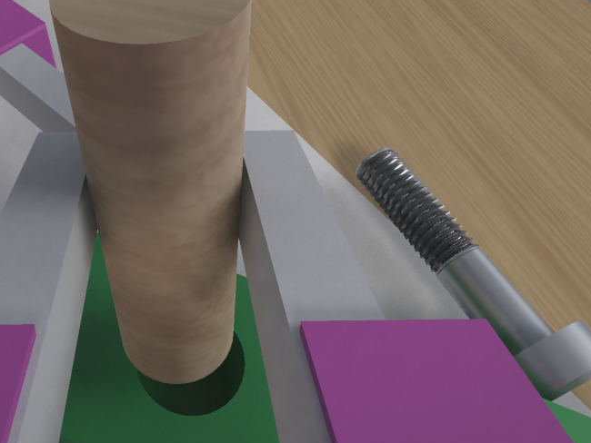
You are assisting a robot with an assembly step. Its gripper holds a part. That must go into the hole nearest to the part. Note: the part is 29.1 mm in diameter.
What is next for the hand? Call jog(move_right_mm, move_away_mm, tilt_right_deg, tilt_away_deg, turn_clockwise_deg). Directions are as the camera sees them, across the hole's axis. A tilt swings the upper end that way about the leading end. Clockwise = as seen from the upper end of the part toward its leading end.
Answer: jog(5.0, -0.6, 8, -5, 0)

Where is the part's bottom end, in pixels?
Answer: (177, 329)

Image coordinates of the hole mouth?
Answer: (190, 358)

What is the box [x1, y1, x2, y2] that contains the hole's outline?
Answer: [135, 307, 244, 415]

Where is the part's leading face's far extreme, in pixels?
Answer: (188, 283)

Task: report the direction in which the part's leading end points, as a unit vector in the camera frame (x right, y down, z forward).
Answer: [0.04, 0.72, 0.69]

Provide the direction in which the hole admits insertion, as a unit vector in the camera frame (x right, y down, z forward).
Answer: [-0.07, 0.64, 0.76]

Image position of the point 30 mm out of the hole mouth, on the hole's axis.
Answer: (201, 311)

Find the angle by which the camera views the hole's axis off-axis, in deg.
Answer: 21.3°

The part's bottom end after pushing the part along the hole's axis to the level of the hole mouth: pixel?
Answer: (173, 351)
